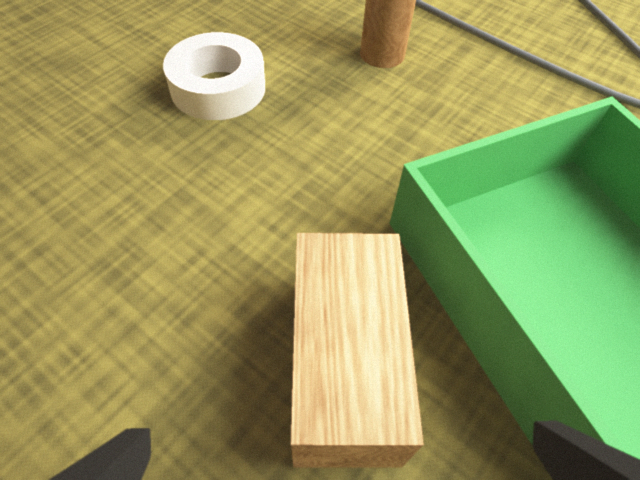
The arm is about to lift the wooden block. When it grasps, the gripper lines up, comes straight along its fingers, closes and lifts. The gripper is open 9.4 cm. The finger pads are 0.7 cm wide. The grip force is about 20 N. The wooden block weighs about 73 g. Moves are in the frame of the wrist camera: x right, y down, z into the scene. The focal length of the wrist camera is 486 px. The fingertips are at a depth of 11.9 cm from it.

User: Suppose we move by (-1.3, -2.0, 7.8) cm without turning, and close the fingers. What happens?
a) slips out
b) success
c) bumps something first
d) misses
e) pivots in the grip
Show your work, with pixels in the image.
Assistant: Open fingertips: (185, 312) and (418, 310)
Their height above the table: 1.6 cm
Way in: clear.
The fingers overlap it by 3.3 cm from their tips.
Width at the pads: 3.9 cm
Once gripped, the pads press on it head-on.
Weight: about 73 g
Center of mass: (348, 346)
The pads can hold that.
Answer: b

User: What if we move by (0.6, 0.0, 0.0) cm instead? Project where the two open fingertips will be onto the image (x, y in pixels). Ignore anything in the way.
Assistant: (177, 441) and (559, 434)
